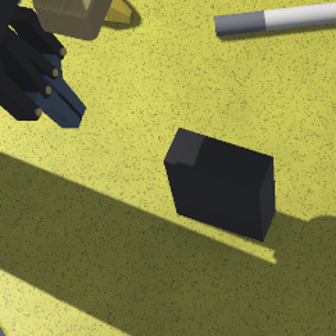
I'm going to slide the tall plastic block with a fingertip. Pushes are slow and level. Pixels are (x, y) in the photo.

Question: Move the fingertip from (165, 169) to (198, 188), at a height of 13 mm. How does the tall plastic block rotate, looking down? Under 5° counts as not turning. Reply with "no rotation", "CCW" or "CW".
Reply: no rotation
